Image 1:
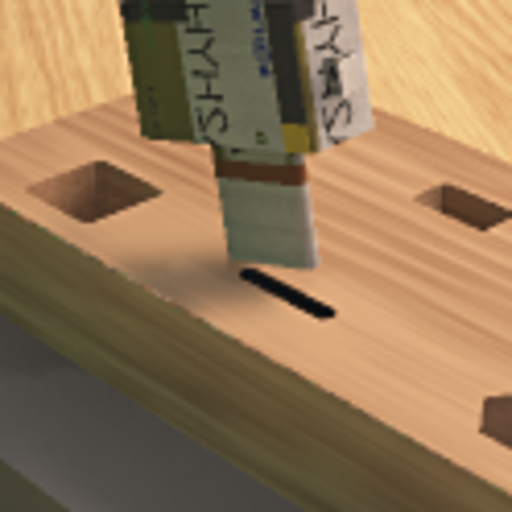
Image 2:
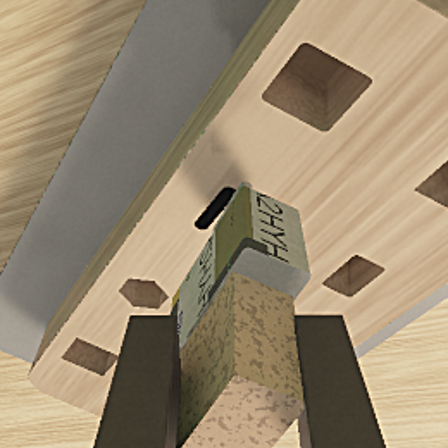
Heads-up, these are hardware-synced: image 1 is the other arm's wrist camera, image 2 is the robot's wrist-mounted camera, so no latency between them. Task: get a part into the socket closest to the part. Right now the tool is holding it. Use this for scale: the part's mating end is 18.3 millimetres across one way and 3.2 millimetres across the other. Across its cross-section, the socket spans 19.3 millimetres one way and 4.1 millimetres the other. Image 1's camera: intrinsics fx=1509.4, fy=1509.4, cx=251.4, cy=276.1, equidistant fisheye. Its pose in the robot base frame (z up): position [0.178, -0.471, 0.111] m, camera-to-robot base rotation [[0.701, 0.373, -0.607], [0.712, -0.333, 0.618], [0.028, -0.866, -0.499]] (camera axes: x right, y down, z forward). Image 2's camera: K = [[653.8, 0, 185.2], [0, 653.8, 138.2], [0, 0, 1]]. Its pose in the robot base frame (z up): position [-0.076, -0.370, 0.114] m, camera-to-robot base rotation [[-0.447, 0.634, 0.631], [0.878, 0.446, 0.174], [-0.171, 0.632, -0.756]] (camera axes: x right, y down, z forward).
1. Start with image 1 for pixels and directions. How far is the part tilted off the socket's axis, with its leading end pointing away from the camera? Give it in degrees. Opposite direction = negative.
-10.1
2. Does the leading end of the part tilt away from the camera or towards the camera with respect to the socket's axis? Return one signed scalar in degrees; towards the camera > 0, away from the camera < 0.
+10.1
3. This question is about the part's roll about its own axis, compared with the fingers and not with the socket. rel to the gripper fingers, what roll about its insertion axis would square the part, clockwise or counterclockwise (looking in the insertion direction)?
counterclockwise
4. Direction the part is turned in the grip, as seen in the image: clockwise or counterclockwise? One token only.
clockwise
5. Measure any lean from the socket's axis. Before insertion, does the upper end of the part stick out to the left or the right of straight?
left
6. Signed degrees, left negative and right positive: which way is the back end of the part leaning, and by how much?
-10.5°
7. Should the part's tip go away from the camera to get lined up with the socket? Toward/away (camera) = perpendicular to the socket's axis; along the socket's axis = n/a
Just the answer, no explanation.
No
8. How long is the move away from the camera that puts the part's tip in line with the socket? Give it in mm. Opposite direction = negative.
-5.5
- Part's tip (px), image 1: (273, 261)
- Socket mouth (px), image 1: (286, 293)
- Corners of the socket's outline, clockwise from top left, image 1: (233, 274), (252, 265), (341, 312), (322, 322)
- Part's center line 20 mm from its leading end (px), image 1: (254, 138)
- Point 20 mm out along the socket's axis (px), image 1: (291, 176)
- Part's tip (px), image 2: (231, 207)
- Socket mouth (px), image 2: (214, 209)
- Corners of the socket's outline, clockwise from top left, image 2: (225, 184), (239, 191), (204, 231), (191, 225)
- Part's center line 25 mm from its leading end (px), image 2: (233, 268)
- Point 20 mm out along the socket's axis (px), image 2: (203, 267)
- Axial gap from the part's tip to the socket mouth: 2.3 mm
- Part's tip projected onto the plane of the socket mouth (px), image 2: (233, 201)
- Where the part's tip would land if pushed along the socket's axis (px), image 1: (273, 274)
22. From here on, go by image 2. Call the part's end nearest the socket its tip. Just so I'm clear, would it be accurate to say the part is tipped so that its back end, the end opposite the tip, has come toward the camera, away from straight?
Yes
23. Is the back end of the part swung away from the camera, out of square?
No
